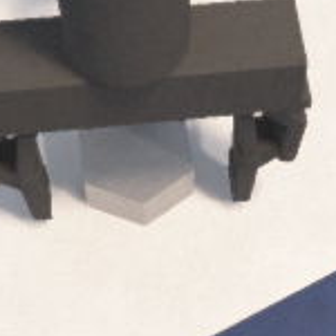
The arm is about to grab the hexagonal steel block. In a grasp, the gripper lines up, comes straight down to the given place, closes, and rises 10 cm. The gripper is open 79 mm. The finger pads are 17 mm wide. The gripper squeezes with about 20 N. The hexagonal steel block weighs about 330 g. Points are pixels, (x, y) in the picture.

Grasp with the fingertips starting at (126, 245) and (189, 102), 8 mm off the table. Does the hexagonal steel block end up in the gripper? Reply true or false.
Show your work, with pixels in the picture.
Way in: clear.
The fingers overlap it by 13 mm from their tips.
Width at the pads: 47 mm
Once gripped, the pads press on it head-on.
Weight: about 330 g
Center of mass: (136, 161), 11 mm horizontally from the middle of where it's gripped
The pads can hold that.
Answer: true
